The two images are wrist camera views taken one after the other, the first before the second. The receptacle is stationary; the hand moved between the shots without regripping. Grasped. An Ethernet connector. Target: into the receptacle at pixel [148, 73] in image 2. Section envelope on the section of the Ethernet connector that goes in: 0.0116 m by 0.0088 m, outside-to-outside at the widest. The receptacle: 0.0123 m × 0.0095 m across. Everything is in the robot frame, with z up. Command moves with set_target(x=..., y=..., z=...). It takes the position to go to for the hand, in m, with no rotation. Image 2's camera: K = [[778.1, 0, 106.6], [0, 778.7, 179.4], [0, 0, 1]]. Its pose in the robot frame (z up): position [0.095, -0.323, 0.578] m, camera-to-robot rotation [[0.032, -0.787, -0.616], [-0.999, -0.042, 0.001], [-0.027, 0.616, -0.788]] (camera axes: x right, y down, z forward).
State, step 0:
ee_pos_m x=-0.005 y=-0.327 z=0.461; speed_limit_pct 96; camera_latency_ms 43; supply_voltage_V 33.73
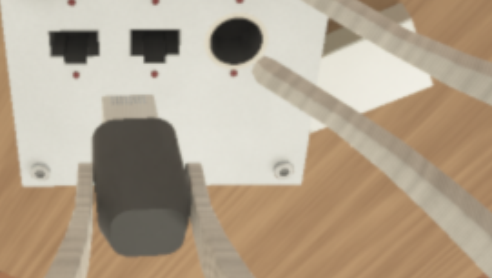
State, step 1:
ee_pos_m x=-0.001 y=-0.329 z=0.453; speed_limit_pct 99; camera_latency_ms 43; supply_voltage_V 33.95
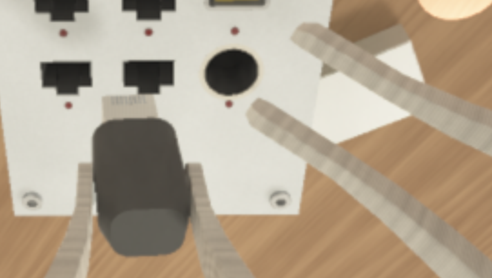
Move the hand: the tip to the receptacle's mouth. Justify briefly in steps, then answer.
Now at x=-0.001 y=-0.329 z=0.453
Move by x=0.000 y=-0.005 z=-0.014
x: -0.001 + 0.000 = -0.001
y: -0.329 - 0.005 = -0.334
z: 0.453 - 0.014 = 0.439
Answer: set_target(x=-0.001, y=-0.334, z=0.439)
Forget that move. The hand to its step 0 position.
set_target(x=-0.005, y=-0.327, z=0.461)
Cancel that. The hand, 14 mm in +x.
set_target(x=0.013, y=-0.329, z=0.453)
